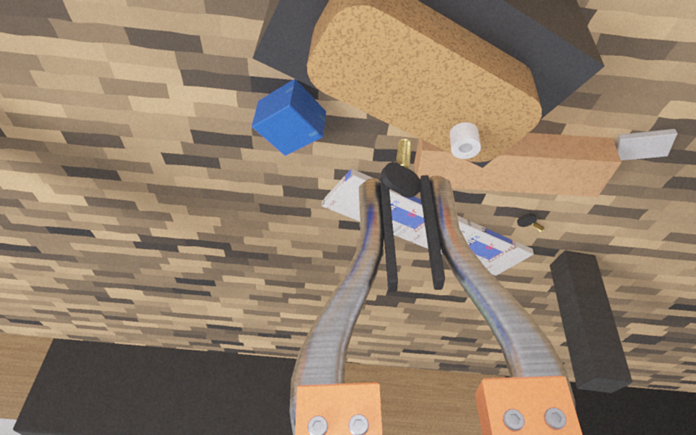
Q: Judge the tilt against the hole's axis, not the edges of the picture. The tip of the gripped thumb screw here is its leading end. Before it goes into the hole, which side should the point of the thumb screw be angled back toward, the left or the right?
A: It should be angled back toward the left.
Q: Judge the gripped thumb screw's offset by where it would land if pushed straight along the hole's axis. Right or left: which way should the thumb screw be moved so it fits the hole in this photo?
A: right
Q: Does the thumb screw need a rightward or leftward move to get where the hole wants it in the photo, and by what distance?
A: Rightward, 19 mm
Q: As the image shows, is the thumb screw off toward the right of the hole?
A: No
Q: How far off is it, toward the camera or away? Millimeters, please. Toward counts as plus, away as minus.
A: +16 mm
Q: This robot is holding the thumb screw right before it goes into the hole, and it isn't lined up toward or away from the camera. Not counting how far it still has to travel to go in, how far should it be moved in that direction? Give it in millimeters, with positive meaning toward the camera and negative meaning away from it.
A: -16 mm
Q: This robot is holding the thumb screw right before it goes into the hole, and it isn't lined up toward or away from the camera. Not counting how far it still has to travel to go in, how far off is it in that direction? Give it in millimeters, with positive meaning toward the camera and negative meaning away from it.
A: +16 mm
